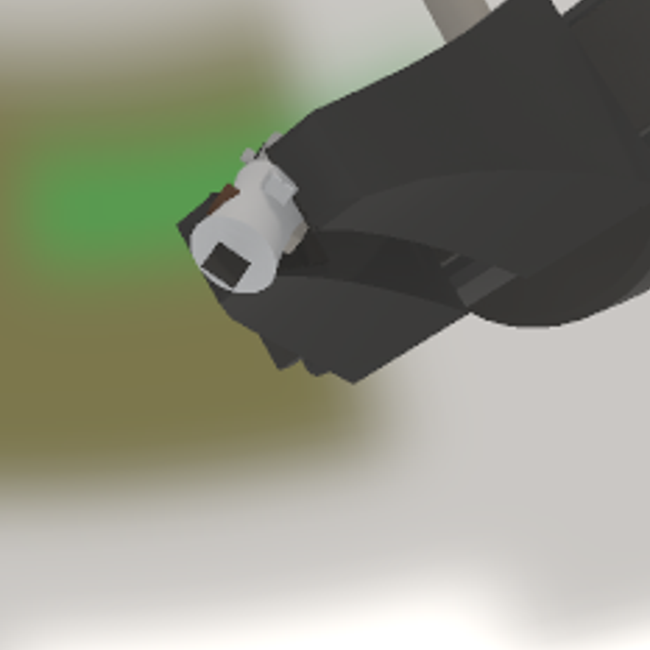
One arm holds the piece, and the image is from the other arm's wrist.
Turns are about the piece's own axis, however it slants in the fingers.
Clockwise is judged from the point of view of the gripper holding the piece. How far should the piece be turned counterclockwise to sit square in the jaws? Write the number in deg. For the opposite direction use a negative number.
15

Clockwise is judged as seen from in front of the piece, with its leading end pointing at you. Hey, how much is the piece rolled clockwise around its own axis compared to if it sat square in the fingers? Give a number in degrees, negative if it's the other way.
-15

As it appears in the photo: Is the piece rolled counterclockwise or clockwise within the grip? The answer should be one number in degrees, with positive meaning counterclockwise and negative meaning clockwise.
15

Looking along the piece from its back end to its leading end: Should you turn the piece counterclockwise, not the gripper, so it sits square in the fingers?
yes

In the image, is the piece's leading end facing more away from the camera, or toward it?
toward
